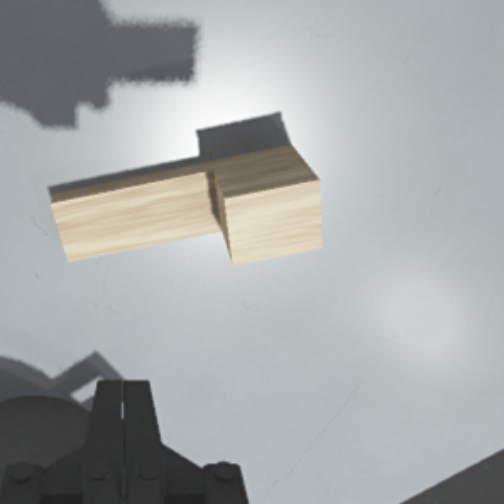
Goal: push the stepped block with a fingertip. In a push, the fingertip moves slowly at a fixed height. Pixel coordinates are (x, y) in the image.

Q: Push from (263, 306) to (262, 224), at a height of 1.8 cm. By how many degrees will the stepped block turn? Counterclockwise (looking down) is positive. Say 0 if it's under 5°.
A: 10
